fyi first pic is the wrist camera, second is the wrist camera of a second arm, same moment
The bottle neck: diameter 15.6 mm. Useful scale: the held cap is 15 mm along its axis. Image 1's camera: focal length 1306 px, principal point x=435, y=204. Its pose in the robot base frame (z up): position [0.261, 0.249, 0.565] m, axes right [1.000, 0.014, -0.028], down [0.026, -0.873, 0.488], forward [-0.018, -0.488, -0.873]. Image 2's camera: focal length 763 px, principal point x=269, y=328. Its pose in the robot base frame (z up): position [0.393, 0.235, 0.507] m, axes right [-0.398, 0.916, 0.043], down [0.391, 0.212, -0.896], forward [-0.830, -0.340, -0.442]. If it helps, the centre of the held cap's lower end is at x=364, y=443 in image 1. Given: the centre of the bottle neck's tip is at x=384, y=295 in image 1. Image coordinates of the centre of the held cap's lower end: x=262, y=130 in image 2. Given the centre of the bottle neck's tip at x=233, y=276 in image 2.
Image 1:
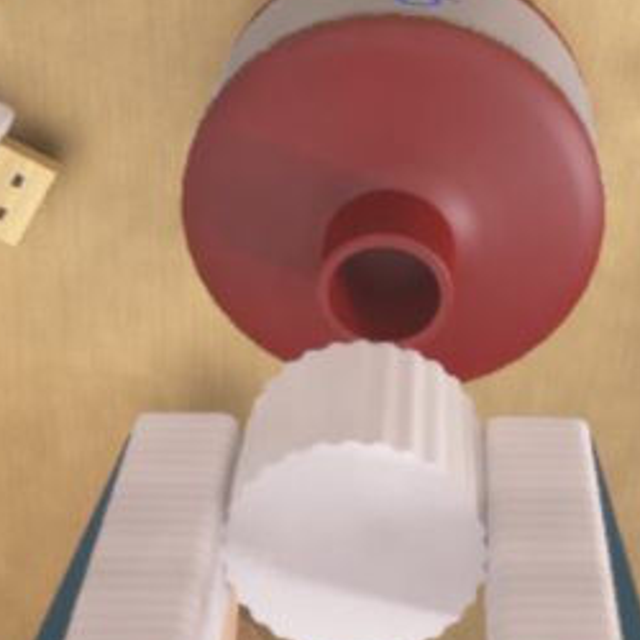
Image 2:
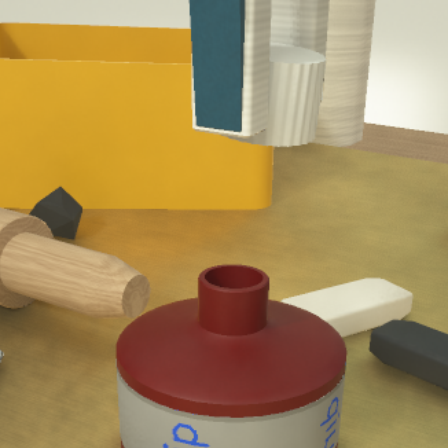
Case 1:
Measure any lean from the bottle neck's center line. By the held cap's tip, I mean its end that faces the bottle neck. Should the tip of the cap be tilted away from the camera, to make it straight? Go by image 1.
No

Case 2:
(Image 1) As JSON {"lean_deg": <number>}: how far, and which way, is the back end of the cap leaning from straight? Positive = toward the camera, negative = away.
{"lean_deg": 5}

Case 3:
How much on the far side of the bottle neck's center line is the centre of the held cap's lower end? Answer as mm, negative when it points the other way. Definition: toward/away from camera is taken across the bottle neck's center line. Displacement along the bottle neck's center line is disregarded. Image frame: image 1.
-5.6

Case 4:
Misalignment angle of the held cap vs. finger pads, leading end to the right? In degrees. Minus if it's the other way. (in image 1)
0
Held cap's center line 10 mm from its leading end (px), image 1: x=358, y=514
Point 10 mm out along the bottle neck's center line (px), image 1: x=378, y=347
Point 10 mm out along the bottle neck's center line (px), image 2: x=235, y=233
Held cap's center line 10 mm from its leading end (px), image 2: x=268, y=78
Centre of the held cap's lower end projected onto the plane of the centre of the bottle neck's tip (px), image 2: x=256, y=282
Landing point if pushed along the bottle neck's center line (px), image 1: x=386, y=252

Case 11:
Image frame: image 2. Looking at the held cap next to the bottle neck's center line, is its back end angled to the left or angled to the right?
Right

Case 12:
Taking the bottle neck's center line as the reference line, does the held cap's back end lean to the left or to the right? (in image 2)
Right
